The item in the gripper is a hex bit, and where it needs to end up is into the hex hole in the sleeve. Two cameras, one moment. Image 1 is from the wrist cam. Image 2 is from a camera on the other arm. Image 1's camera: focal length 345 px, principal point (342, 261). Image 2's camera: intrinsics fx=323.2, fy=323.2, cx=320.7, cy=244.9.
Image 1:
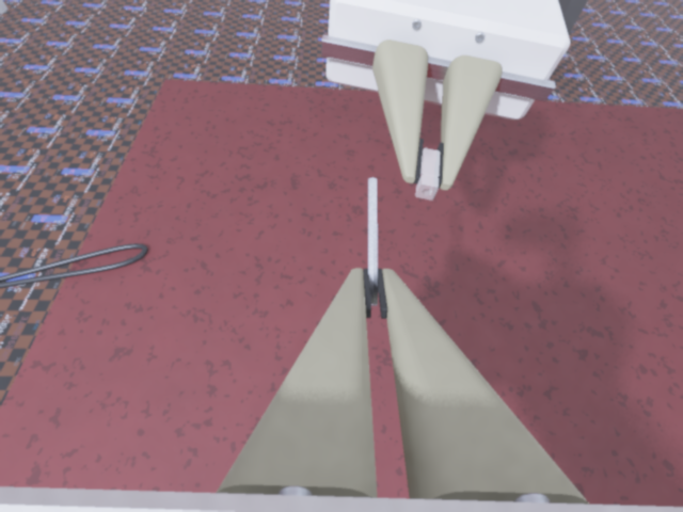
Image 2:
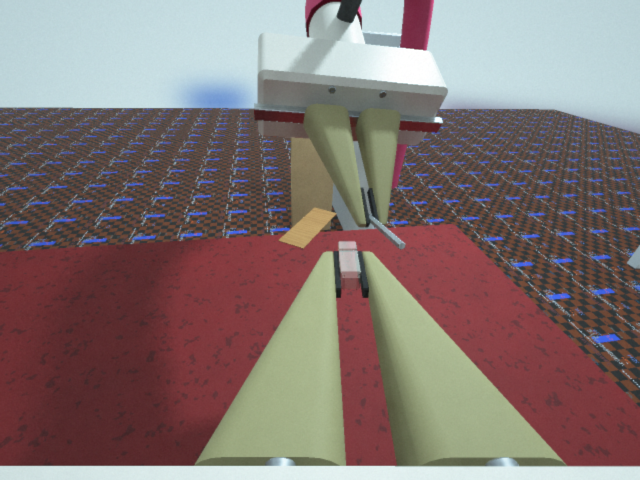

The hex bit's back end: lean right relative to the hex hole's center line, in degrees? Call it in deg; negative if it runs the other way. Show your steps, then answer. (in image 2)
Tip at (401, 246)
30 mm back along its center line: (379, 226)
If it were straight, that would be at (389, 216)
The difference has a component of 12.4 px left
At about 1.95 px/mm, that's 12.4 / 1.95 = 6.4 mm
Its back end leans asin(6.4 / 30) = 12° that way, so its tip points right
Final answer: -12
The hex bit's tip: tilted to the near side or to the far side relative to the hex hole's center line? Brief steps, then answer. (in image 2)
Tip at (401, 246)
30 mm back along its center line: (379, 226)
If it were straight, that would be at (389, 216)
The difference has a component of 6.1 px to the far side
At about 1.69 px/mm, that's 6.1 / 1.69 = 3.6 mm
Its back end leans asin(3.6 / 30) = 7° that way, so its tip points to the near side
Final answer: Near side
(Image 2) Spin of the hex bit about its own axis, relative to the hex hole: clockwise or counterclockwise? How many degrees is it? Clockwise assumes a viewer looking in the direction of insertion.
Can't tell exactly from this view: somewhere between 10° clockwise and 22° counterclockwise. A closer look or another angle would help.
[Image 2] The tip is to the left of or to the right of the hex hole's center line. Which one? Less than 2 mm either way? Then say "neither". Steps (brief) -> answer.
Tip at (401, 246), hex hole at (346, 249)
Gap along the axis ≈ 0.6 mm
Pushed straight in, it lands at (402, 246)
Its miss has a component of 54.5 px right
Scale that way ≈ 2.3 px/mm
Offset = 54.5 / 2.3 = 23.7 mm
Final answer: Right
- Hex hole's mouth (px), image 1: (426, 192)
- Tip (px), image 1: (372, 179)
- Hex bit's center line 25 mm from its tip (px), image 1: (372, 232)
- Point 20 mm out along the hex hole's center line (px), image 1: (424, 229)
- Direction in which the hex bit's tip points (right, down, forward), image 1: [0.02, -0.94, 0.33]
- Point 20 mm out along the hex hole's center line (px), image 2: (344, 228)
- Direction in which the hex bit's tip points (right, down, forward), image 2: [0.16, 0.34, -0.92]
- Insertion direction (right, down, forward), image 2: [0.00, 0.51, -0.86]
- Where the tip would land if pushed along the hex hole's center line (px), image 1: (372, 178)
